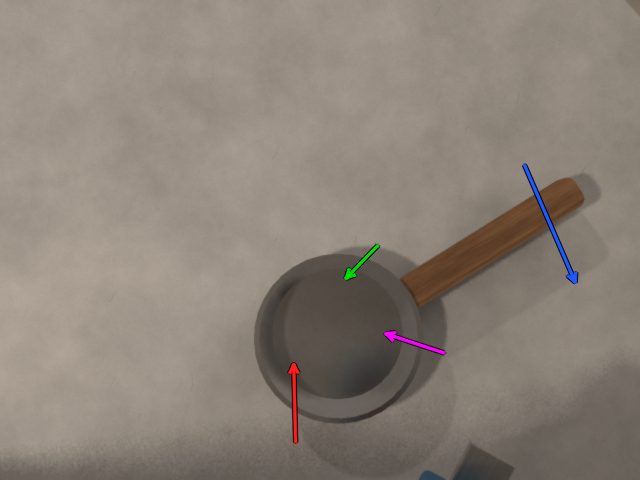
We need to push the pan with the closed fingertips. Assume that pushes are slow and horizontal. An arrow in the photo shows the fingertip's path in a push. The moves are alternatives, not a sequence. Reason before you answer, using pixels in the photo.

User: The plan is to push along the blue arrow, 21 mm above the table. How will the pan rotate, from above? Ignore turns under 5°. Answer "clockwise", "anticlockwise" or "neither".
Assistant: Center of mass: [355, 324]
Path: [524, 165] to [575, 281]
Looking along the push, its line passes 147 mm left of the center of mass.
Pushing on the left turns it clockwise.
Answer: clockwise

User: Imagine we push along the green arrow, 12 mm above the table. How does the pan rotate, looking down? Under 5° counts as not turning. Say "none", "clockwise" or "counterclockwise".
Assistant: Center of mass: [355, 324]
Path: [377, 245] to [346, 277]
Looking along the push, its line passes 26 mm right of the center of mass.
Pushing on the right turns it counterclockwise.
Answer: counterclockwise
